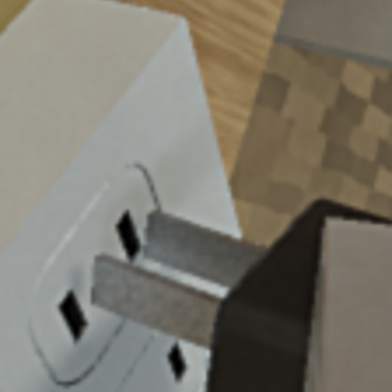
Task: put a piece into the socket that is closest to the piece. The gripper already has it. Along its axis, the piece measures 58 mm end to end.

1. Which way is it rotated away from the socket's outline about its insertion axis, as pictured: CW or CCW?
CW

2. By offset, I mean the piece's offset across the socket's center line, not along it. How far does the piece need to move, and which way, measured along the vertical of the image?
3.2 mm toward the bottom

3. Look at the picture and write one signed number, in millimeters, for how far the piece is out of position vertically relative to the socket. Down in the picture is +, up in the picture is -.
-3.2 mm

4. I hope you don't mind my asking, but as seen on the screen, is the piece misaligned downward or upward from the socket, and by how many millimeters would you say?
Upward, 3.2 mm

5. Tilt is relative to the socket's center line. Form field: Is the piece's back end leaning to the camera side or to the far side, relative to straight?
The back end leans 6.9° to the far side.

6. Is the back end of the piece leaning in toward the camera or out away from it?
away
